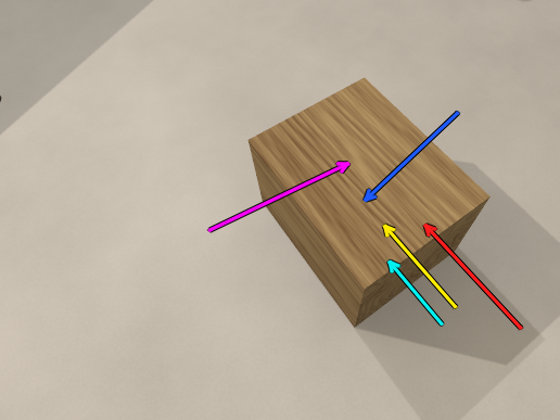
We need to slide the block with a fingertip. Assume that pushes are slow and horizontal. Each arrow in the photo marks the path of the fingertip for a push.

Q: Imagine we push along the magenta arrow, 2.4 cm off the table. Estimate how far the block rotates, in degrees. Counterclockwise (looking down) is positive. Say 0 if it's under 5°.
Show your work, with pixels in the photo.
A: The push goes from [209, 230] to [347, 163].
In the photo, it goes mostly right.
The center of mass is at [359, 199].
The push's line passes above the center of mass.
Pushing right, above the center of mass, turns it clockwise.
Answer: -37
